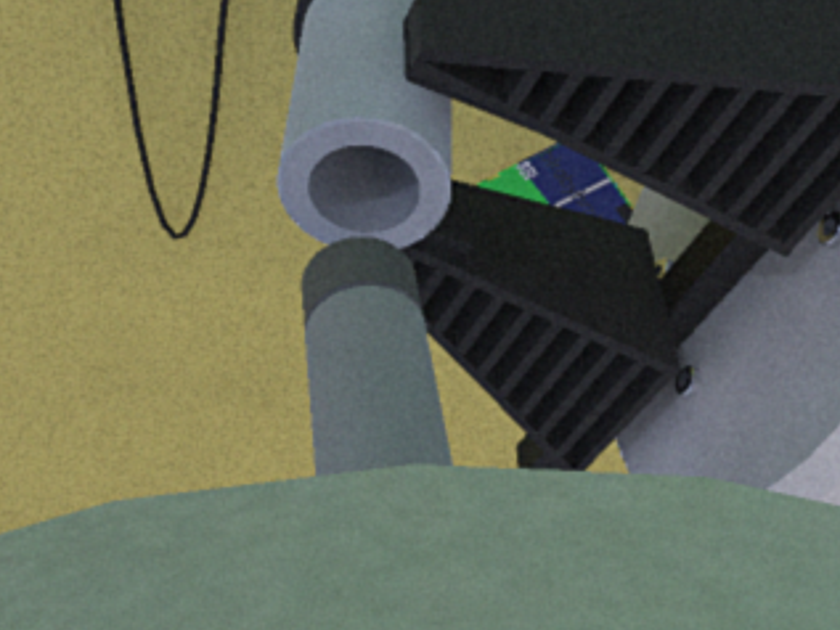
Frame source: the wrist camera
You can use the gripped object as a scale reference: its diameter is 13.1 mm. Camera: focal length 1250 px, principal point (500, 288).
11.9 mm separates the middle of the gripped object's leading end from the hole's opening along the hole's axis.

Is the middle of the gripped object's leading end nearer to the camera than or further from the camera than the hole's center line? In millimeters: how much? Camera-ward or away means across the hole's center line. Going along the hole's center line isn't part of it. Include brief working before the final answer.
Leading end at (357, 278), hole at (364, 190)
Gap along the axis ≈ 11.9 mm
Pushed straight in, it lands at (363, 212)
Its miss has a component of 22.5 px further from the camera
Scale that way ≈ 6.36 px/mm
Offset = 22.5 / 6.36 = 3.5 mm
Answer: further, 3.5 mm
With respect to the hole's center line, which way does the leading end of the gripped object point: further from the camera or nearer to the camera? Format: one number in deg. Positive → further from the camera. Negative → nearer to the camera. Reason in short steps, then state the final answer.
Leading end at (357, 278)
30 mm back along its center line: (383, 460)
If it were straight, that would be at (339, 486)
The difference has a component of 24.8 px nearer to the camera
At about 6.43 px/mm, that's 24.8 / 6.43 = 3.9 mm
Its rear end leans asin(3.9 / 30) = 7° that way, so its leading end points further from the camera
Answer: 7
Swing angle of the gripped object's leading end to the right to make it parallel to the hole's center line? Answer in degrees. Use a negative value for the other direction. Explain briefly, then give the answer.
Leading end at (357, 278)
30 mm back along its center line: (383, 460)
If it were straight, that would be at (339, 486)
The difference has a component of 41.2 px to the right
At about 10.33 px/mm, that's 41.2 / 10.33 = 4.0 mm
Its rear end leans asin(4.0 / 30) = 8° that way, so its leading end points to the left
Answer: 8
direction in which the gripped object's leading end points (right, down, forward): [-0.17, -0.59, 0.79]
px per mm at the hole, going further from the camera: 6.5
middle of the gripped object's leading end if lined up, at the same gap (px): (358, 255)
